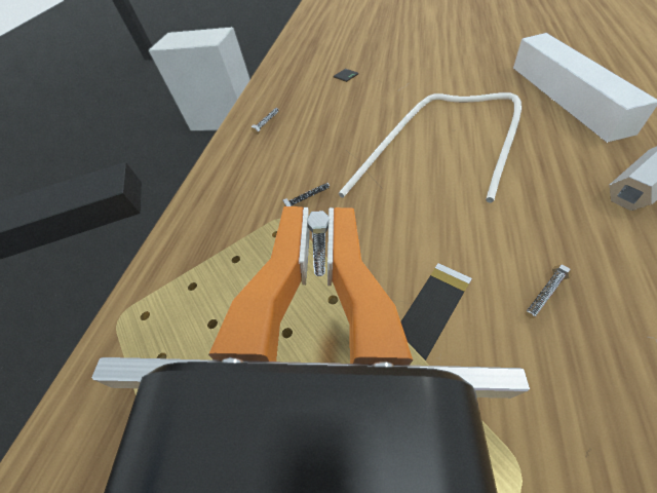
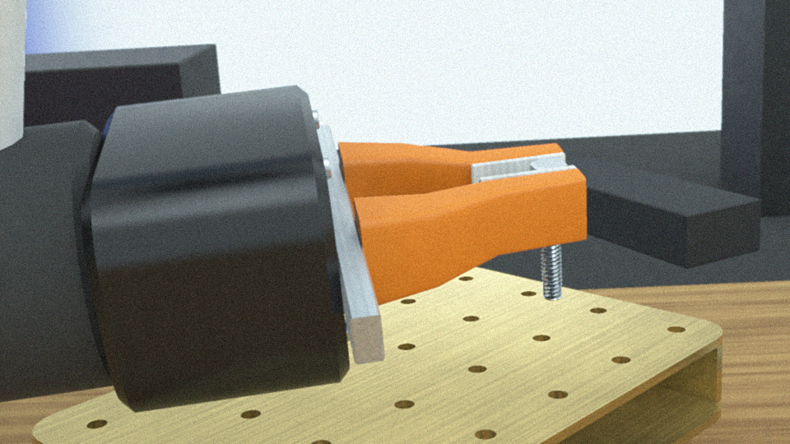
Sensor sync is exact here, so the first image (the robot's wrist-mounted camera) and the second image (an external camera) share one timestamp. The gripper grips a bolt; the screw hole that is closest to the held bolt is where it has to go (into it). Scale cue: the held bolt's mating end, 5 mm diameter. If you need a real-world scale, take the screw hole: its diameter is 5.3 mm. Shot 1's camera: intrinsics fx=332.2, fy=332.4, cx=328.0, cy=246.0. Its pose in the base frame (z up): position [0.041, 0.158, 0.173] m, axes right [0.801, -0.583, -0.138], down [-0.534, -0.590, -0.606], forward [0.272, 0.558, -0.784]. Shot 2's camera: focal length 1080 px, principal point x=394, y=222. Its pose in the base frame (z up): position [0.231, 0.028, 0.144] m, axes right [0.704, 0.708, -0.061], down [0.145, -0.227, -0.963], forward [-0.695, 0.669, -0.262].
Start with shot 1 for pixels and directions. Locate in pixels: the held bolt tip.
x=319, y=272
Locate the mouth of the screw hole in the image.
x=332, y=299
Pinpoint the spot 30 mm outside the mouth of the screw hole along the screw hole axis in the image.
x=324, y=266
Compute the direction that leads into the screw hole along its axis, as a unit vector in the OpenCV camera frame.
[0.14, 0.61, 0.78]
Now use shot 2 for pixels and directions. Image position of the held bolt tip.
x=552, y=296
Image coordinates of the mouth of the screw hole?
x=557, y=394
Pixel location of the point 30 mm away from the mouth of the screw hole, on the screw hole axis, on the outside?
x=555, y=284
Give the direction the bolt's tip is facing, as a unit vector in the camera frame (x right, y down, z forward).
[0.08, 0.91, 0.41]
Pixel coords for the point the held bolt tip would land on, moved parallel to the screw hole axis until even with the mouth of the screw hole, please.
x=554, y=390
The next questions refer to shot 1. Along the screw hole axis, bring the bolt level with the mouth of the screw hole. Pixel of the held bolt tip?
x=327, y=300
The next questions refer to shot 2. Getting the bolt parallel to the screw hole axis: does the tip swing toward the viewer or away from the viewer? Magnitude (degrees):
Toward, 9°
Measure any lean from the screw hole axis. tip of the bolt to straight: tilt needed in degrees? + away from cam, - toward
-9°
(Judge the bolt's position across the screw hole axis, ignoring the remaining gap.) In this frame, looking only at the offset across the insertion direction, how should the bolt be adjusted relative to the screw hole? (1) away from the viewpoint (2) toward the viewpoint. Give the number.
2
